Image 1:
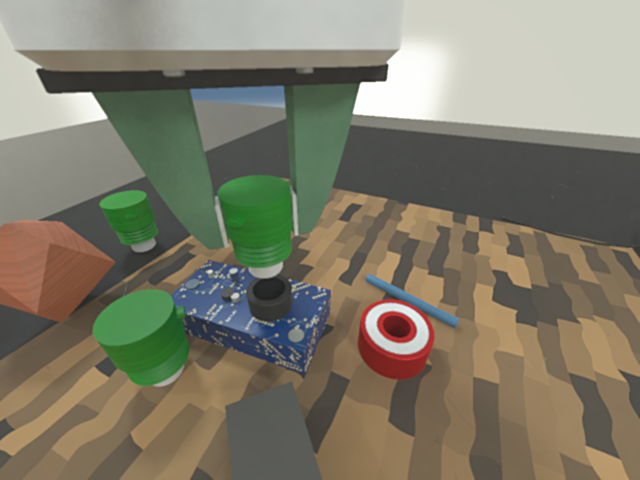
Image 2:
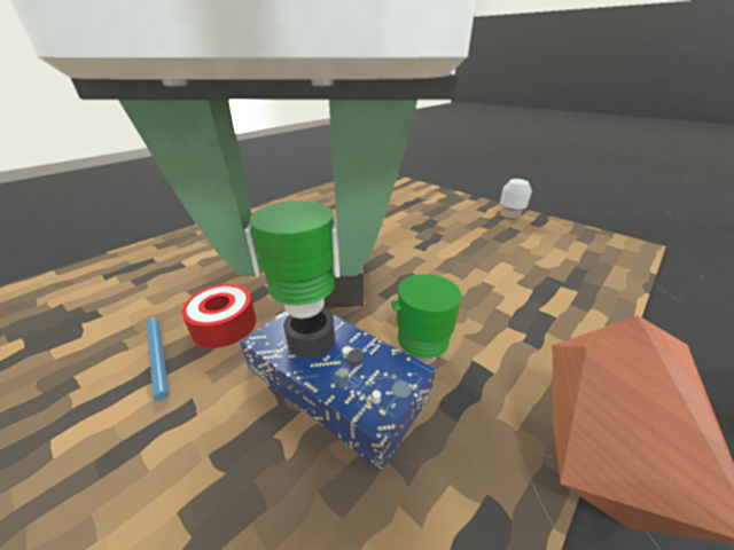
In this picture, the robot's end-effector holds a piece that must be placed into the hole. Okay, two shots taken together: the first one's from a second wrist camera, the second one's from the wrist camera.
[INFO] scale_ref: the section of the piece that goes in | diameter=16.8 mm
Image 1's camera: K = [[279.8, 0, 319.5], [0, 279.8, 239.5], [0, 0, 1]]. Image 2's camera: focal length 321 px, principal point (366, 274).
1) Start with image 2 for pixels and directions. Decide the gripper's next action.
Shift the piece 0.9 mm right and 2.8 mm away from the camera. Then push it straight in.
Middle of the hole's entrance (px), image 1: (269, 288)
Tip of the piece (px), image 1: (266, 267)
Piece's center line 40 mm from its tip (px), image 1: (255, 194)
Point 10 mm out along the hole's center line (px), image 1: (267, 273)
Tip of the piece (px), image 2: (304, 305)
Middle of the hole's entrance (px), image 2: (308, 321)
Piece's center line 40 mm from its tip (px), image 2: (293, 221)
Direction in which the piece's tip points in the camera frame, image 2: [0.00, 0.83, 0.56]
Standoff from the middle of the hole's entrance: 11.9 mm
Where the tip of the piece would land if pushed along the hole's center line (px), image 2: (307, 325)
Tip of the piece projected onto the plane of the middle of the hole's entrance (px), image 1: (268, 284)
